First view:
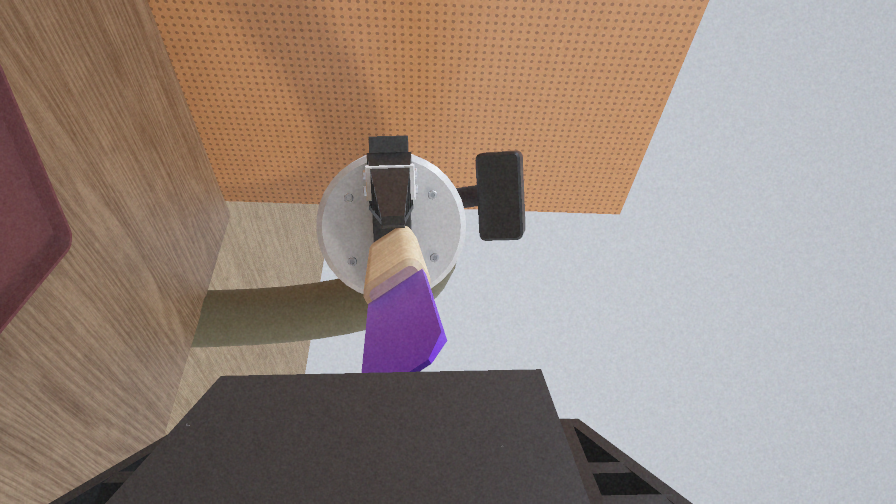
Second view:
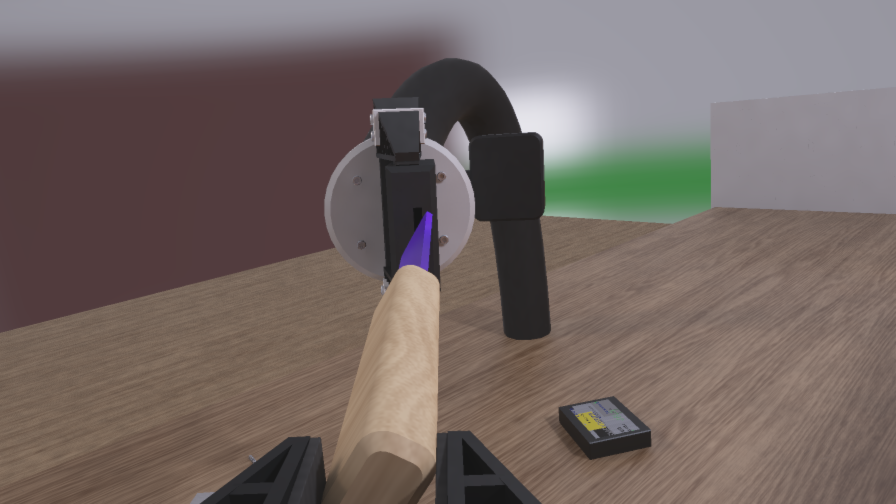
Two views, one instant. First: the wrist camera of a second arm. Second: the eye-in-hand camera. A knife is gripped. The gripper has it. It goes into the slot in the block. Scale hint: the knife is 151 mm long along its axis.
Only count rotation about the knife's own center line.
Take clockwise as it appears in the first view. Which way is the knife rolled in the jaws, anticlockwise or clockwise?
Anticlockwise
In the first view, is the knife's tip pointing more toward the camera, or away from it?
Toward
